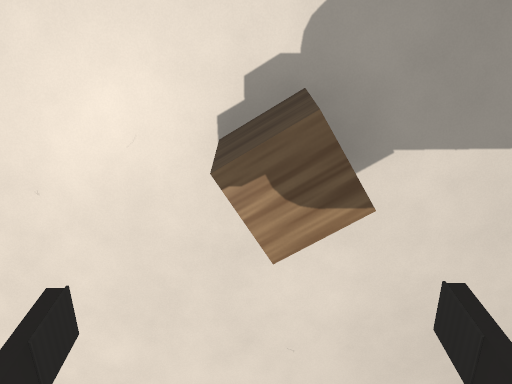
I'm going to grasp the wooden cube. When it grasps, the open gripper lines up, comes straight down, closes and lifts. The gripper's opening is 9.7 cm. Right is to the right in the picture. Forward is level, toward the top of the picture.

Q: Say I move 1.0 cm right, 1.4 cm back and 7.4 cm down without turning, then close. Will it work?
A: No

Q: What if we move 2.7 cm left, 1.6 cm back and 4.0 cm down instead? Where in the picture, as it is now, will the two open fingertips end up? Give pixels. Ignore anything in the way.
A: [50, 275] and [315, 272]

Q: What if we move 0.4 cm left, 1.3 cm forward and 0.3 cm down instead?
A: [56, 261] and [425, 257]

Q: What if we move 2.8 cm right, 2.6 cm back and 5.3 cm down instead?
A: [205, 277] and [444, 274]

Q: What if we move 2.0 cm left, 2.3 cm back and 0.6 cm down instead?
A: [29, 358] and [351, 354]

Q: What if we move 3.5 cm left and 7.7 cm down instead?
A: [60, 196] and [285, 193]
